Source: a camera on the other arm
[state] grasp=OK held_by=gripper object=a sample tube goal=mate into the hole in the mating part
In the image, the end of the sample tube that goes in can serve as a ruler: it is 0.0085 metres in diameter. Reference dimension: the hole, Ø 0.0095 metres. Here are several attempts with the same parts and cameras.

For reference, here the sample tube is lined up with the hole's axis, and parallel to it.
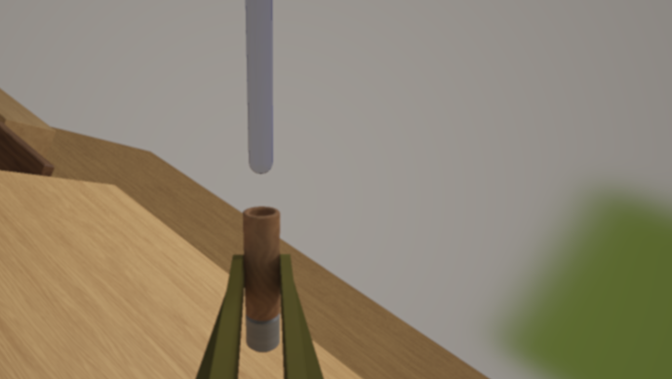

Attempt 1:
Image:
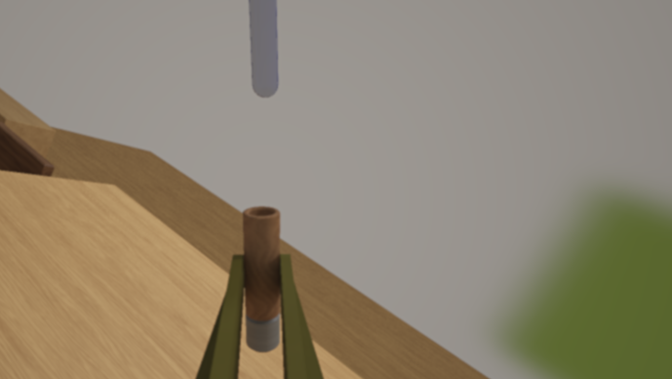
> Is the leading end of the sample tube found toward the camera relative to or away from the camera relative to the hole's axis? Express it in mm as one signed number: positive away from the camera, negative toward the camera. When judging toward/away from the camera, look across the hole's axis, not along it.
-3
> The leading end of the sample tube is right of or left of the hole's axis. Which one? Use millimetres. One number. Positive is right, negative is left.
2
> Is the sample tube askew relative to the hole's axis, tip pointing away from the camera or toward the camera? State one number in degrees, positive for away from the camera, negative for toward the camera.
-1.6
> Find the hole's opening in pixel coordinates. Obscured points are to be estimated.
(261, 211)
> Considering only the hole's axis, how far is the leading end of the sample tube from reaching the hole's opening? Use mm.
40 mm

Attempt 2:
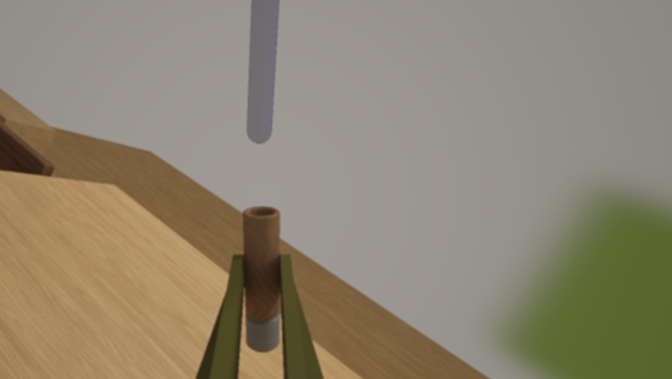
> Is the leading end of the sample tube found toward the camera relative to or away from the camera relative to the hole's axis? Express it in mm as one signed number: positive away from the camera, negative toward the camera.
-1
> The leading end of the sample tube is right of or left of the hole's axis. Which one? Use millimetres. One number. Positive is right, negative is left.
-1
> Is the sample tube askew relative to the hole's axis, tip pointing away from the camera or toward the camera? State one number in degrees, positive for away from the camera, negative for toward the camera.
2.3
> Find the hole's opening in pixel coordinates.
(261, 211)
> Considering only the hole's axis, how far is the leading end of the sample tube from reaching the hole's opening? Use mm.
25 mm

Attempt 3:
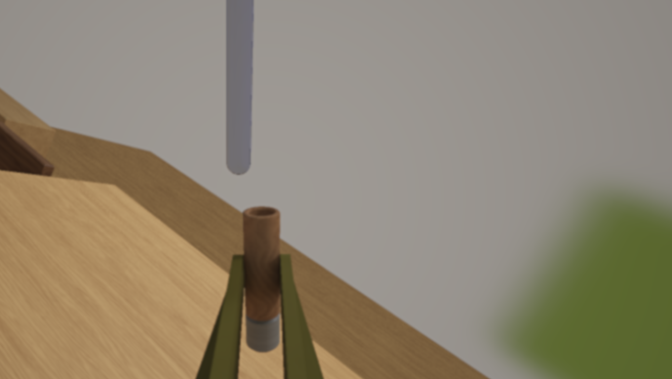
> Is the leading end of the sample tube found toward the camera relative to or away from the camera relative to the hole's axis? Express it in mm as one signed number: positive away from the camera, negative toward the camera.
1
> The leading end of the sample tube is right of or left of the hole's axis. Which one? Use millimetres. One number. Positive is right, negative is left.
-8
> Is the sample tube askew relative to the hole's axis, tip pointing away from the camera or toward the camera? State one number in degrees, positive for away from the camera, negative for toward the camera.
1.3
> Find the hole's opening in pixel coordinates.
(261, 211)
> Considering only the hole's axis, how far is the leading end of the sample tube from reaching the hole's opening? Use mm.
14 mm

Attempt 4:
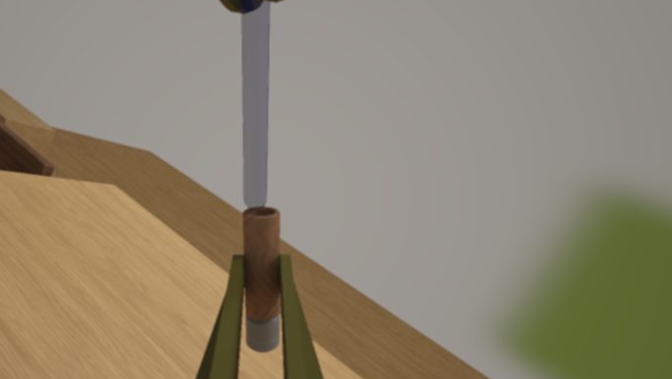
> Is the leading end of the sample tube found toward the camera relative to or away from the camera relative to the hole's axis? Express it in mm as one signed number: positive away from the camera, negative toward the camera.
3
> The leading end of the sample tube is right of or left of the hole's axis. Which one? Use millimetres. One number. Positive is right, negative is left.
-2
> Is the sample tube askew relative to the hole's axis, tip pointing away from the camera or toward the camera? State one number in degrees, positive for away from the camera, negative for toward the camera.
8.4
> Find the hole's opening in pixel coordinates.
(261, 211)
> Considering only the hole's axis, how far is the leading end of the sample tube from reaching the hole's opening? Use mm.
0 mm

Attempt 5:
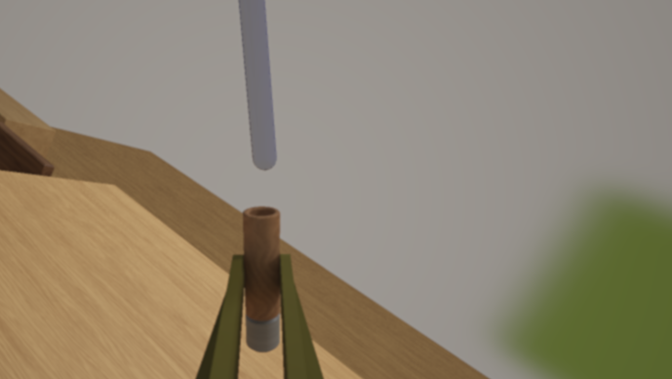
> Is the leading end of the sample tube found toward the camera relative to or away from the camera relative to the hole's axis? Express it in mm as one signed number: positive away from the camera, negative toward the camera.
0
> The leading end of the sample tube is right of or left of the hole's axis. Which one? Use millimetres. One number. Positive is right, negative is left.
2
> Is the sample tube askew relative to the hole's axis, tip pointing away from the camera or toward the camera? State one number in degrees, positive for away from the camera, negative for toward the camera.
-4.7
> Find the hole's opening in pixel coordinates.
(261, 211)
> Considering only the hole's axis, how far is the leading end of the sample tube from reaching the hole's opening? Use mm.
15 mm

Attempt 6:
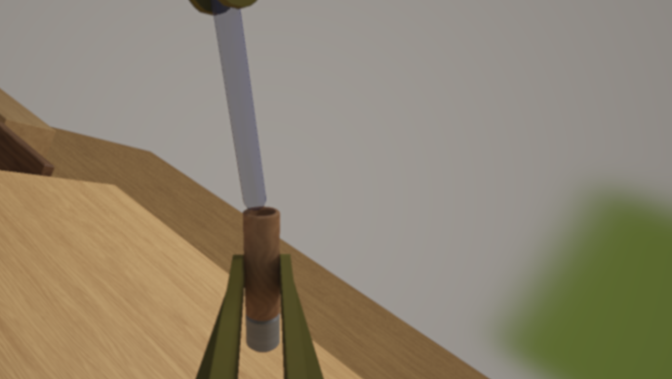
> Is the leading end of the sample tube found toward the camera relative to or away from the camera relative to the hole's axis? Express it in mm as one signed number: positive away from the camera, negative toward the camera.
1
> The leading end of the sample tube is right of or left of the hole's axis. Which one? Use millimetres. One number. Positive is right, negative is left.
-2
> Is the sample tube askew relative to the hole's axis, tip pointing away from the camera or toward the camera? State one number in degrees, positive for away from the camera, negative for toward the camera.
4.2
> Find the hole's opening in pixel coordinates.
(261, 211)
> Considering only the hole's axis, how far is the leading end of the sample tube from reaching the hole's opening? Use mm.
0 mm

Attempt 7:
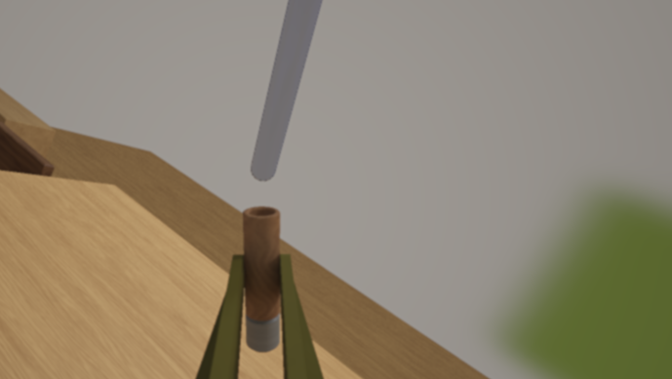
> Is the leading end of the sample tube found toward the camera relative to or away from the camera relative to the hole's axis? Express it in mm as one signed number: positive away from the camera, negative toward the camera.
-5
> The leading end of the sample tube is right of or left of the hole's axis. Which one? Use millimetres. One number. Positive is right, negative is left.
0
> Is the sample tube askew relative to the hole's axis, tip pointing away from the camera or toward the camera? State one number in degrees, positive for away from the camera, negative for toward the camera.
19.4
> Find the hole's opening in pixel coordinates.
(261, 211)
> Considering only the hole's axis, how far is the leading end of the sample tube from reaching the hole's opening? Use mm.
13 mm
